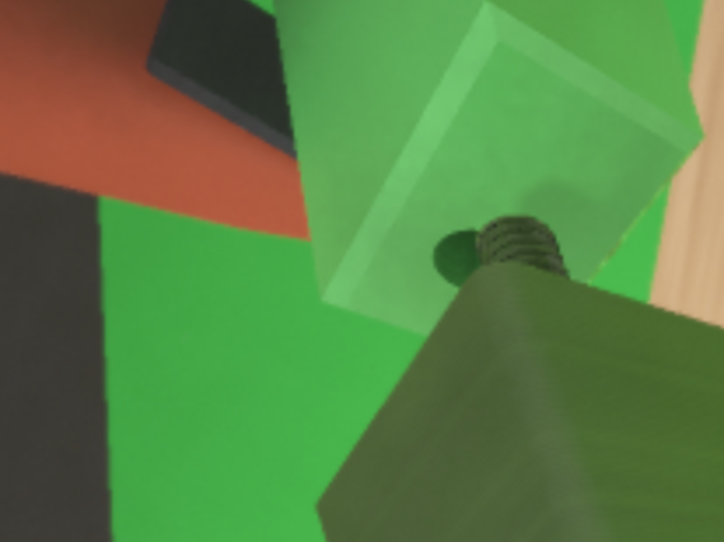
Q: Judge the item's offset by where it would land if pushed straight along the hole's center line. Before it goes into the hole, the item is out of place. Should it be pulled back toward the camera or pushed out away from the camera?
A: Pushed out
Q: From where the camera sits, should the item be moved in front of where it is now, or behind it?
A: behind
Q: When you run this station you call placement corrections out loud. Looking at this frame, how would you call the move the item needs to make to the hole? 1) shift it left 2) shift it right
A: 1
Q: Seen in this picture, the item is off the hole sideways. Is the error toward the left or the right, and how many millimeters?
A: Toward the right, 3 mm
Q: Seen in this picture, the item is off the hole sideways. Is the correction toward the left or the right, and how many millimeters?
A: Toward the left, 3 mm
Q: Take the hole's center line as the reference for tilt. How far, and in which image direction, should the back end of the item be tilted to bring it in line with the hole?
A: 5.7° to the left
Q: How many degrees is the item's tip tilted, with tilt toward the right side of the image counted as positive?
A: -5.7°
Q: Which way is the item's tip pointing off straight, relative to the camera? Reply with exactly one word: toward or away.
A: toward
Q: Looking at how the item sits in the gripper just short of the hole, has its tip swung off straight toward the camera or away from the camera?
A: Its tip has swung 4.9° toward the camera.
